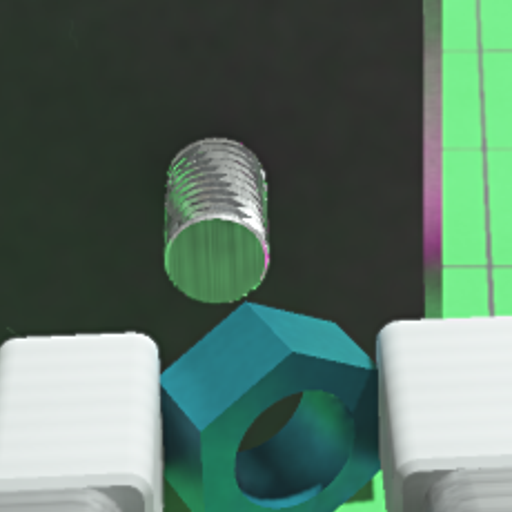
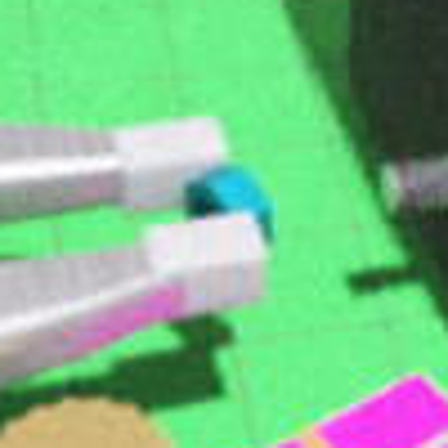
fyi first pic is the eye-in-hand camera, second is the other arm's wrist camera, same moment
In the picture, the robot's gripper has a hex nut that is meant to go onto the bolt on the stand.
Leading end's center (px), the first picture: (247, 395)
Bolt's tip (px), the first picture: (216, 260)
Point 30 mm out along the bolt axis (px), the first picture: (217, 504)
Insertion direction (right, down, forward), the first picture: [-0.06, -0.46, 0.89]
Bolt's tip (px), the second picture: (386, 188)
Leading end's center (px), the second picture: (247, 204)
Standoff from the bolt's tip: 23 mm
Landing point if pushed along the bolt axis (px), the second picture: (391, 181)
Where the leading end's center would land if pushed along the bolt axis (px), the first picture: (242, 223)

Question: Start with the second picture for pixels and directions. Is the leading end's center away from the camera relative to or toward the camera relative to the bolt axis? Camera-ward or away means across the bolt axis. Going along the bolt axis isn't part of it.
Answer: Toward

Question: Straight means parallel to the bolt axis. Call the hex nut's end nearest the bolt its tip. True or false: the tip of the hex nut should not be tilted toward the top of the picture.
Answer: True

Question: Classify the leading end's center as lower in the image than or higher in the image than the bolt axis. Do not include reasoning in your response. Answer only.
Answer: Higher

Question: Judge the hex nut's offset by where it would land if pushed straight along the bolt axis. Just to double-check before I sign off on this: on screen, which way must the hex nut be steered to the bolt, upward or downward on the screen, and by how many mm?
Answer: Downward, 1 mm

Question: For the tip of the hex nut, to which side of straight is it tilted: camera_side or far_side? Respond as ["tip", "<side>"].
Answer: ["tip", "far_side"]

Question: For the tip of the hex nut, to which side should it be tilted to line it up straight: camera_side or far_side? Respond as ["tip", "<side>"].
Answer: ["tip", "camera_side"]
